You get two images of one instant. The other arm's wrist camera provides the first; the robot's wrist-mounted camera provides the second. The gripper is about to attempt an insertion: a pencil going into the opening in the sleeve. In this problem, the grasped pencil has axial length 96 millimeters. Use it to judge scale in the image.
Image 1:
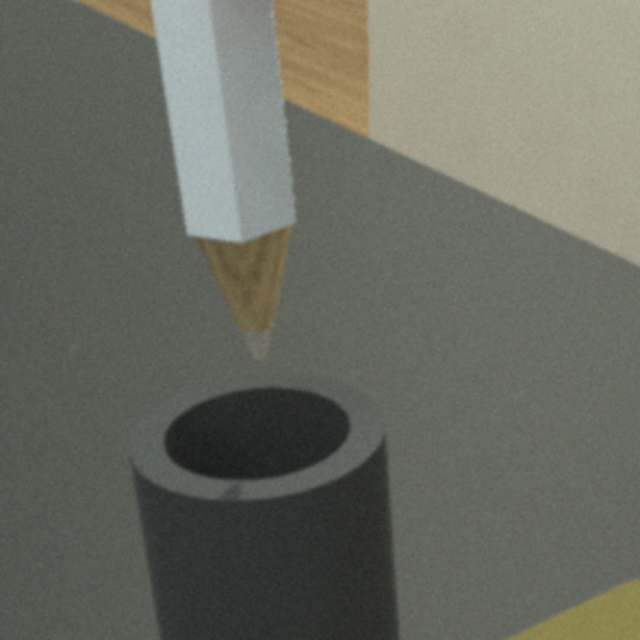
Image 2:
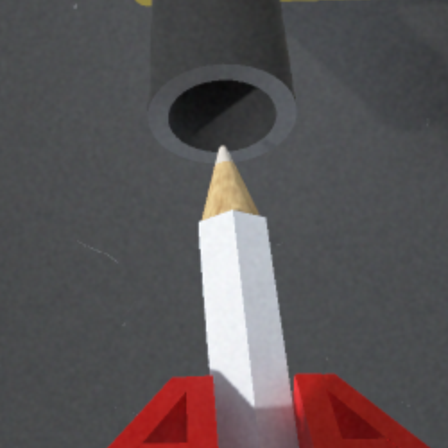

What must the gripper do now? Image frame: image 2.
Swing the pencil's tail end 2° left and 3° to the near side, pivoting on its leading end. Then push it straight in.

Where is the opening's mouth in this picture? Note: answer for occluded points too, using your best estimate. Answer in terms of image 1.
(256, 431)

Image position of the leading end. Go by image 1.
(260, 357)

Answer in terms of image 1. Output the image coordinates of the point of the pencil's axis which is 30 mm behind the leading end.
(217, 39)

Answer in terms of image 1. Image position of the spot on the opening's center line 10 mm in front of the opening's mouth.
(245, 336)

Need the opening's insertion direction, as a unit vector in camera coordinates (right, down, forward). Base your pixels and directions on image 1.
[0.09, 0.85, 0.53]

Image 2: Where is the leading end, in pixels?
(222, 148)

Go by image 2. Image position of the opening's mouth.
(222, 118)

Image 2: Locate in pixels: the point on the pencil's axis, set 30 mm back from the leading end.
(243, 335)

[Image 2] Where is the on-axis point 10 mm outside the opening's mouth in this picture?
(225, 167)

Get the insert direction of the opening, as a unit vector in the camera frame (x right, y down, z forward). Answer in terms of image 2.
[-0.03, -0.81, 0.58]

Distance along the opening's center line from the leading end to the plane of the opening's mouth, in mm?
7.3 mm

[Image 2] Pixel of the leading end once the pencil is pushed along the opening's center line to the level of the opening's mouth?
(220, 113)

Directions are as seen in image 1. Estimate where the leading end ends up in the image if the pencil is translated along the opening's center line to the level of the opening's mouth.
(267, 426)

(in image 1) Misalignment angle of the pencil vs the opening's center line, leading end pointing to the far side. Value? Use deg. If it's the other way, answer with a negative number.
+3

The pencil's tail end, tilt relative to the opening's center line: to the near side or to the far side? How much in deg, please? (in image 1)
Near side, 3°
